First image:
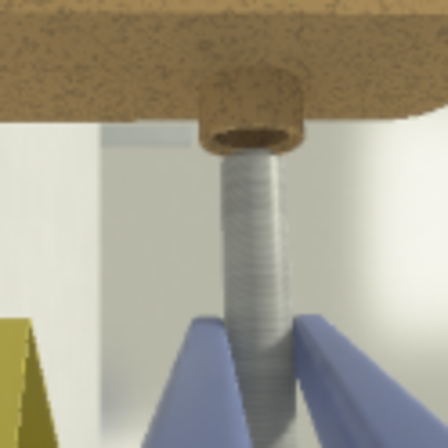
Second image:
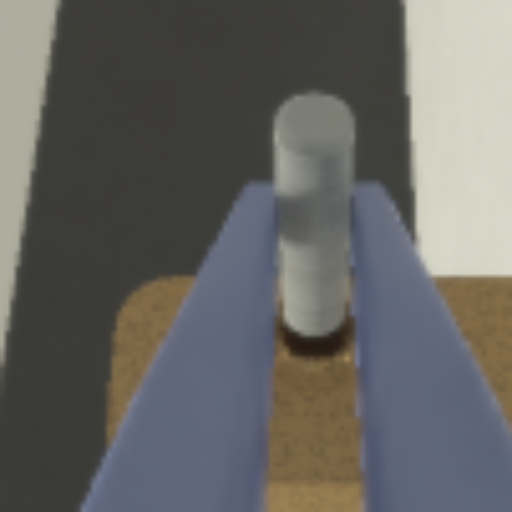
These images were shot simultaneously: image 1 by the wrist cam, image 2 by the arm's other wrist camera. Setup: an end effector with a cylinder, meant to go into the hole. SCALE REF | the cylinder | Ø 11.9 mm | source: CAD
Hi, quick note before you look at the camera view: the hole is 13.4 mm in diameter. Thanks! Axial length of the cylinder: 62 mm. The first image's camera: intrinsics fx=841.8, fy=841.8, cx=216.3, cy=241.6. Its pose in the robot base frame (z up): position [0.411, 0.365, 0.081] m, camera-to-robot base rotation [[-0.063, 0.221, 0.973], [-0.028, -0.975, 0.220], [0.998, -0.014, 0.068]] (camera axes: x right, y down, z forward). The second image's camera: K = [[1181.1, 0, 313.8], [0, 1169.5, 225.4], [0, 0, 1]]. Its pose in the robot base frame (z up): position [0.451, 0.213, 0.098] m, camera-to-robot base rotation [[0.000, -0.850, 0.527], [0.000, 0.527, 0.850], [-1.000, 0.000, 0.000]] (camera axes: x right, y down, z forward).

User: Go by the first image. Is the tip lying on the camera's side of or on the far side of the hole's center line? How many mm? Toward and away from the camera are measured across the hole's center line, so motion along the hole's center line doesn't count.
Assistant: 2.0 mm to the far side

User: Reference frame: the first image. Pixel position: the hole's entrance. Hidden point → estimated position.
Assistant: (252, 143)

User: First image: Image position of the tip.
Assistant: (251, 156)

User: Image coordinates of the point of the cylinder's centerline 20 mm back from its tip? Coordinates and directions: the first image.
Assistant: (256, 264)

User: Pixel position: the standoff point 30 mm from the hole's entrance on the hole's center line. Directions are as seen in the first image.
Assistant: (258, 310)

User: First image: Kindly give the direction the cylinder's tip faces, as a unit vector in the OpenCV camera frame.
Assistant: [-0.03, -0.98, 0.22]

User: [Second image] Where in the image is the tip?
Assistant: (314, 312)

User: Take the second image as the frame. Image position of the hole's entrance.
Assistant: (314, 325)

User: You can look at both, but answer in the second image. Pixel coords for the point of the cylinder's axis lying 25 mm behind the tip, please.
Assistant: (314, 245)

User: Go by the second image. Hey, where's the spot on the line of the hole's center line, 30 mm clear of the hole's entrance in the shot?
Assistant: (314, 246)

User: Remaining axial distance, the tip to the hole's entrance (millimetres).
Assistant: 1.7 mm

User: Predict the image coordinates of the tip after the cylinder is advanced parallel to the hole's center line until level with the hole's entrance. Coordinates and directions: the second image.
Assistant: (314, 316)

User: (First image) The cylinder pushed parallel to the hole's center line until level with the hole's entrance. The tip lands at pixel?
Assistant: (251, 147)
